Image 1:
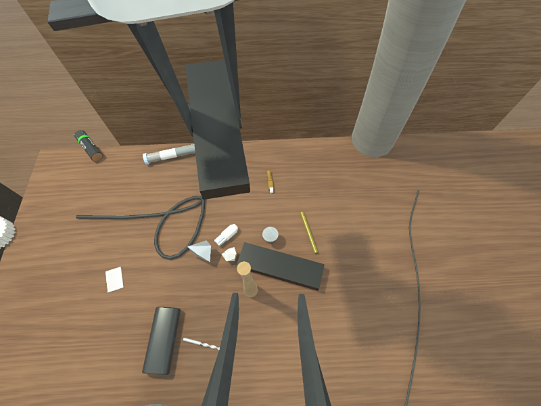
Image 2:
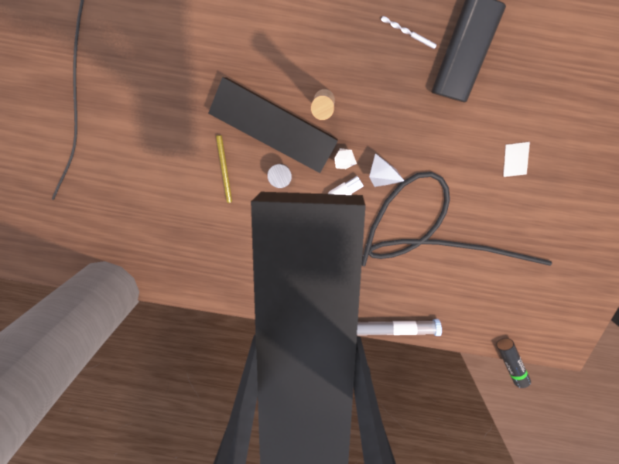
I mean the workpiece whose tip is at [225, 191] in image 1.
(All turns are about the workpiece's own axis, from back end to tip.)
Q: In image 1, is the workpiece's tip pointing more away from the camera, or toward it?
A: toward
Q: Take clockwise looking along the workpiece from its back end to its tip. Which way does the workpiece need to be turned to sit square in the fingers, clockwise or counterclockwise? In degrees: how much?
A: 4 deg clockwise
